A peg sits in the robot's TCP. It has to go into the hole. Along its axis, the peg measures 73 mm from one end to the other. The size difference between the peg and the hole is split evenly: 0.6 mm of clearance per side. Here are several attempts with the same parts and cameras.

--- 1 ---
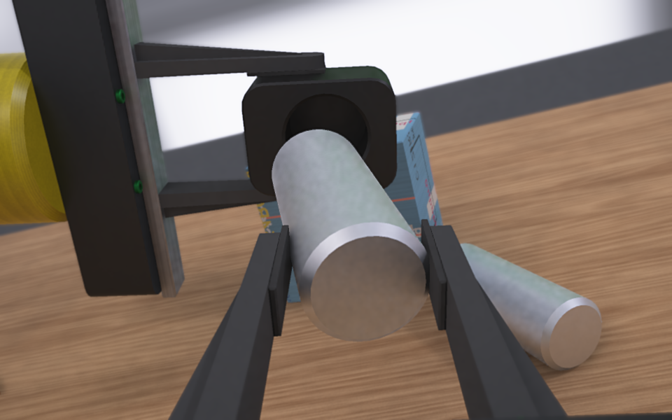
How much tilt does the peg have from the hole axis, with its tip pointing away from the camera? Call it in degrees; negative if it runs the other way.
2
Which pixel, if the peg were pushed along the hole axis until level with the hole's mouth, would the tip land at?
[319, 146]
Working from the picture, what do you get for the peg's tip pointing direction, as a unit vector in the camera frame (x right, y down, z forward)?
[-0.18, -0.39, 0.90]
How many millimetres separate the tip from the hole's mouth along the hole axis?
25.6 mm

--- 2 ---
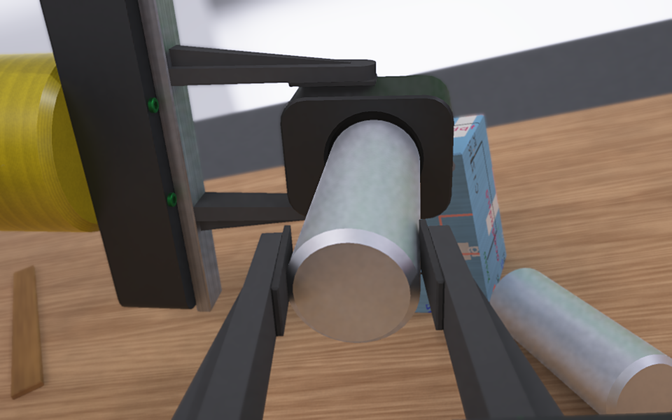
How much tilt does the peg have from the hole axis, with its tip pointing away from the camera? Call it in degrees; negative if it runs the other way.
0
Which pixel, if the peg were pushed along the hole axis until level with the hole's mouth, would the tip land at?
[375, 159]
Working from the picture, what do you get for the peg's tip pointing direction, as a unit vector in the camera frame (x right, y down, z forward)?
[0.12, -0.44, 0.89]
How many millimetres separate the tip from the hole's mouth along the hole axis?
1.5 mm

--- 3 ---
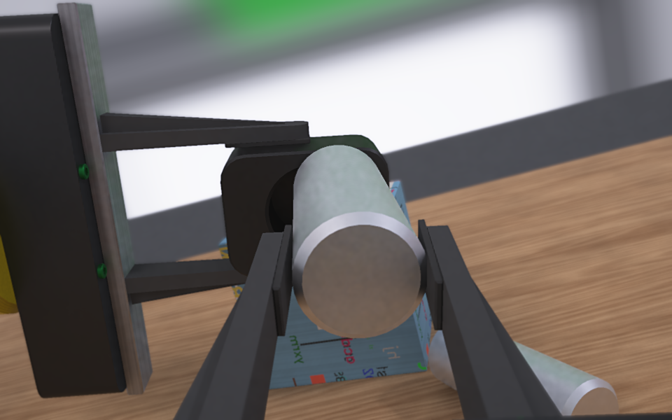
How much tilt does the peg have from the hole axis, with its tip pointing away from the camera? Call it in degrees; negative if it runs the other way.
0
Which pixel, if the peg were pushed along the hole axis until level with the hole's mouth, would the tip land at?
[337, 187]
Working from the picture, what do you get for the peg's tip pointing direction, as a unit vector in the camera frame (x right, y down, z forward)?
[-0.07, -0.30, 0.95]
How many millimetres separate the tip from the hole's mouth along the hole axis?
0.3 mm

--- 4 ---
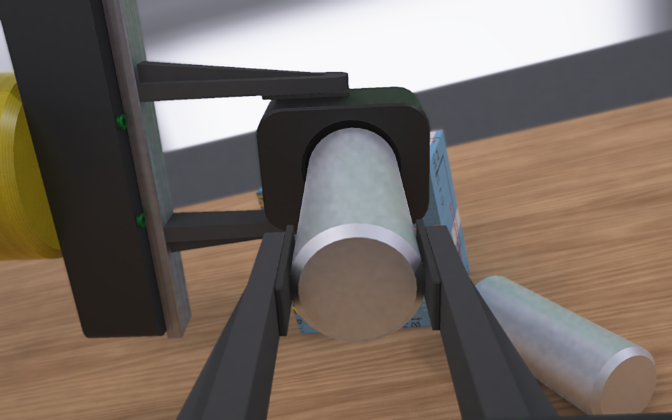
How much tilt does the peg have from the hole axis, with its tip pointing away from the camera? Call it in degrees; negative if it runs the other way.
0
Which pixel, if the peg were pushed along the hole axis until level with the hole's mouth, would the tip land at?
[352, 169]
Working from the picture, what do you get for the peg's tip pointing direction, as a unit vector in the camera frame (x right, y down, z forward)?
[0.01, -0.40, 0.92]
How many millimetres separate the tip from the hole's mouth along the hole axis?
0.2 mm

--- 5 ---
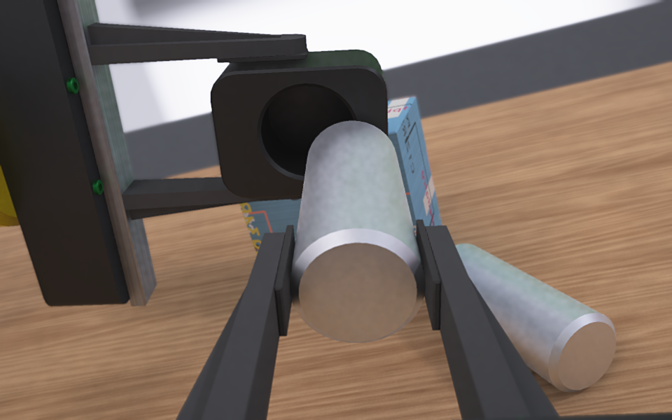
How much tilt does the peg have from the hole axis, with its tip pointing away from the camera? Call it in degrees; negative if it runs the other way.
0
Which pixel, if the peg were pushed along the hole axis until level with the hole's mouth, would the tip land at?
[351, 160]
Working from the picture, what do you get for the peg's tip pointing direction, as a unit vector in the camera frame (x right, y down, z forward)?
[0.00, -0.44, 0.90]
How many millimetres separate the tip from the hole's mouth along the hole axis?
1.2 mm

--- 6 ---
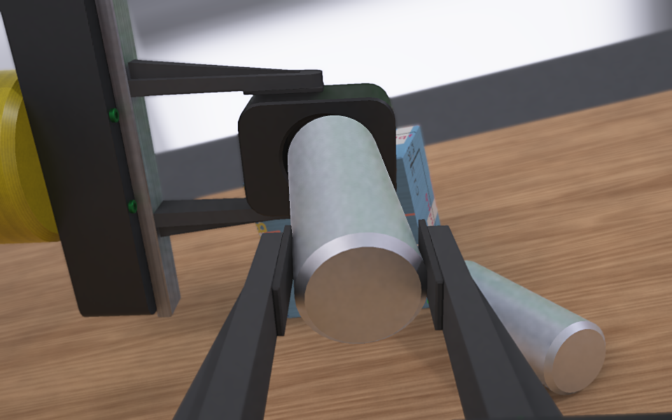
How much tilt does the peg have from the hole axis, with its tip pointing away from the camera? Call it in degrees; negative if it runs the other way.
-4
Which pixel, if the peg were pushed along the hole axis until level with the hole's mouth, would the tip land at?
[333, 139]
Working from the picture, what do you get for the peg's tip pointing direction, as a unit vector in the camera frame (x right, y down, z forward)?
[-0.09, -0.47, 0.88]
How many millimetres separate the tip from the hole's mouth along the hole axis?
18.0 mm

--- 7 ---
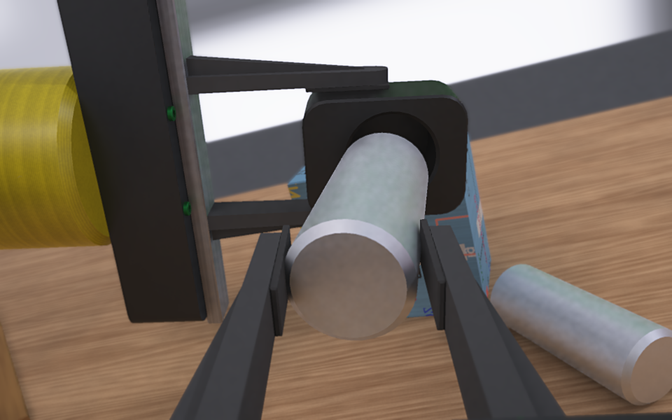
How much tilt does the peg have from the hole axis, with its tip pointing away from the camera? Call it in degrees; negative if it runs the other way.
4
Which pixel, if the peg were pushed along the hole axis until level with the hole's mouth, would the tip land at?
[381, 164]
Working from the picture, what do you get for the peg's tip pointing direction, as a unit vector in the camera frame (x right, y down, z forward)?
[0.17, -0.37, 0.92]
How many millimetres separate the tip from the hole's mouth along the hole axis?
10.3 mm

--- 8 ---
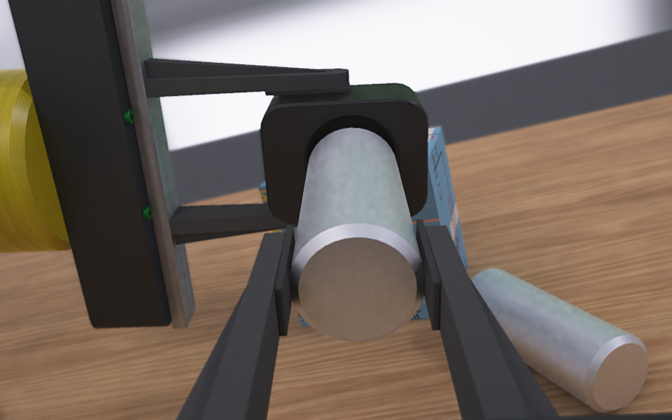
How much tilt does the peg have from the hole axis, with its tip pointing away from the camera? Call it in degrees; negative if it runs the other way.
0
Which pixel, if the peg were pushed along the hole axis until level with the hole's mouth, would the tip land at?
[352, 162]
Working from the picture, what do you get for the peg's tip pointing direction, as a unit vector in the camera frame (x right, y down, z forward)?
[0.01, -0.40, 0.92]
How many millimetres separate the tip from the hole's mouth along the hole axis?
6.5 mm
